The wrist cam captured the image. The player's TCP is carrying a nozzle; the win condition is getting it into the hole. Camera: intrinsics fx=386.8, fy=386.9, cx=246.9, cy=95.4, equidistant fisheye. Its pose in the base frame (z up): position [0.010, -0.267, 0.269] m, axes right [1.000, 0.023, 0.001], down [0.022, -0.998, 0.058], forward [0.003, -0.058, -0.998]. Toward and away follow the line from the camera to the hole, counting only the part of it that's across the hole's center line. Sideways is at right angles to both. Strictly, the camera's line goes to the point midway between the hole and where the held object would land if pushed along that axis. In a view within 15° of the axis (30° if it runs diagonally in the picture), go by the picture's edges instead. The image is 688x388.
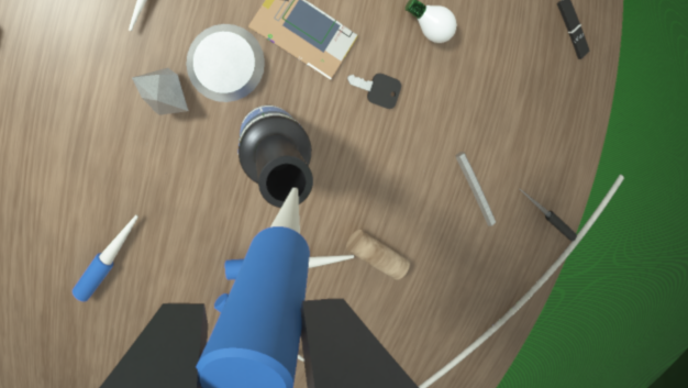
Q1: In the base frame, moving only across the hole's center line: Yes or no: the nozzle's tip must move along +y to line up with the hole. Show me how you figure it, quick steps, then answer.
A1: Move right ≈ -2.1 mm, along [0.92, 0.38, 0.00]
Move farther from the camera ≈ -3.4 mm, along [0.38, -0.92, 0.00]
y: -2.1 × 0.38 + -3.4 × -0.92 = 2.3 mm
So: yes
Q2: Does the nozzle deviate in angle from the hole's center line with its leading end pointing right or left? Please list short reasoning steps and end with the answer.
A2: Leading end at x=294, y=190
50 mm back along its center line: x=279, y=252
If it were straight, that would be at x=317, y=247
The difference has a component of 37.9 px left
At about 3.91 px/mm, that's 37.9 / 3.91 = 9.7 mm
Its rear end leans asin(9.7 / 50) = 11° that way, so its leading end points right
So: right
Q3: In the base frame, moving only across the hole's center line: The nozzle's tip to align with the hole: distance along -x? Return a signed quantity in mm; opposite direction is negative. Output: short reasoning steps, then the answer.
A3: Move right ≈ -2.1 mm, along [0.92, 0.38, 0.00]
Move farther from the camera ≈ -3.4 mm, along [0.38, -0.92, 0.00]
x: -2.1 × 0.92 + -3.4 × 0.38 = -3.2 mm
So: 3.2
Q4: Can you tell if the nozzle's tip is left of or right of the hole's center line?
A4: right
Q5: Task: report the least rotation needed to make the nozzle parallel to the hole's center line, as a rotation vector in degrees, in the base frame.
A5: [-2, 11, 0]
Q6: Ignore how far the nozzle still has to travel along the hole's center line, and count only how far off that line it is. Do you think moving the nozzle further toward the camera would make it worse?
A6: No
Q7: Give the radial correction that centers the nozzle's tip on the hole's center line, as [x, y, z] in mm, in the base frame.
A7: [-3.2, 2.3, 0.0]
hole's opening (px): x=286, y=182
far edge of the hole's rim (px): x=292, y=200
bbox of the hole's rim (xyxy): [266, 163, 305, 201]
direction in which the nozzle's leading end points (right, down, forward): [0.19, -0.09, 0.98]
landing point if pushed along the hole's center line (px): x=294, y=188
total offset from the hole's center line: 4.0 mm
